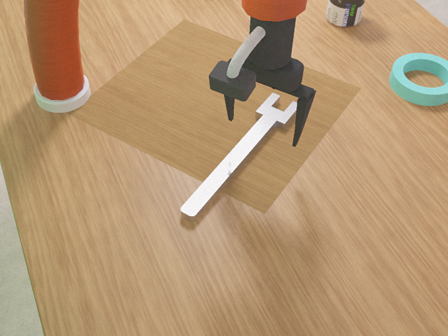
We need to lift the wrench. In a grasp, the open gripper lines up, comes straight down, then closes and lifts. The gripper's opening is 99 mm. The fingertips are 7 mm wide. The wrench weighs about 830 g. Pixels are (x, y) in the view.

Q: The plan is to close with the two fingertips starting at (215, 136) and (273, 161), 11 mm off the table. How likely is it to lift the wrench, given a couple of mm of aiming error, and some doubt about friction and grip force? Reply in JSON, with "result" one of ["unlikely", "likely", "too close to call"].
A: {"result": "likely"}
